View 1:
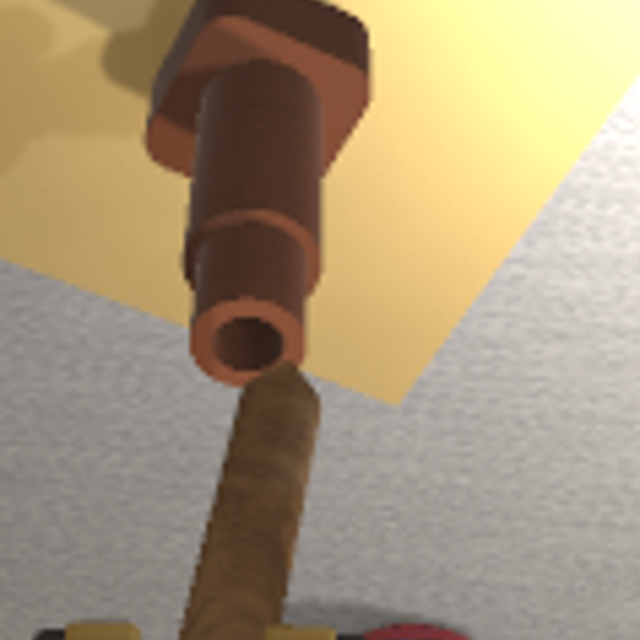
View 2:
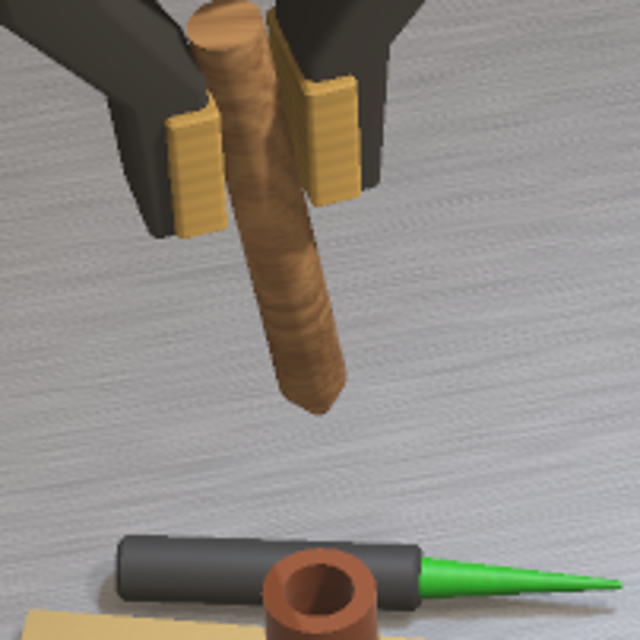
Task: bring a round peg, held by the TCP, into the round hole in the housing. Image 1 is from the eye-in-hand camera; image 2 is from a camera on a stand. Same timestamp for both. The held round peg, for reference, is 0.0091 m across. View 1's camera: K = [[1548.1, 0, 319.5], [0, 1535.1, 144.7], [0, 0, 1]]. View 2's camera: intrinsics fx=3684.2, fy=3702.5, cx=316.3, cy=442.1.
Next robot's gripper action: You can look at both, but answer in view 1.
Swing the round peg's tail end 8° right, pivoting on its tip. Shift the round peg 4.9 mm left and 13.5 mm farther from the camera. Then push it straight in.

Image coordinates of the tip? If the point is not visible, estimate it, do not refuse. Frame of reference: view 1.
[287, 370]

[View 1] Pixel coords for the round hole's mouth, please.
[247, 344]

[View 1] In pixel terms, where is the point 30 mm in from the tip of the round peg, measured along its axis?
[241, 581]

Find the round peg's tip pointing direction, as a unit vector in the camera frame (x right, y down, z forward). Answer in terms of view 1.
[0.13, -0.56, 0.82]

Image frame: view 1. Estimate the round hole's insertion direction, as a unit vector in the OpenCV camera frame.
[0.00, -0.56, 0.83]

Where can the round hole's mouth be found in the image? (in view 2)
[319, 590]

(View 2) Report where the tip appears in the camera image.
[319, 407]

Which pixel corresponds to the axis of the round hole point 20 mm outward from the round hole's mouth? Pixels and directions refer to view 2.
[312, 484]

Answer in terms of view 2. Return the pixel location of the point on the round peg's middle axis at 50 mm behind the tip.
[251, 131]

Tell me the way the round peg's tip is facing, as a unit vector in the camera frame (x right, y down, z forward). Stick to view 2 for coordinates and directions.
[0.17, 0.66, 0.73]

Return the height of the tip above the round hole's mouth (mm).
19.5 mm

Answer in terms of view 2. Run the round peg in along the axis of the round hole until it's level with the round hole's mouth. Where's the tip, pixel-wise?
[325, 511]

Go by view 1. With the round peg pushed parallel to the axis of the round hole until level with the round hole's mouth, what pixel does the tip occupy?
[290, 263]
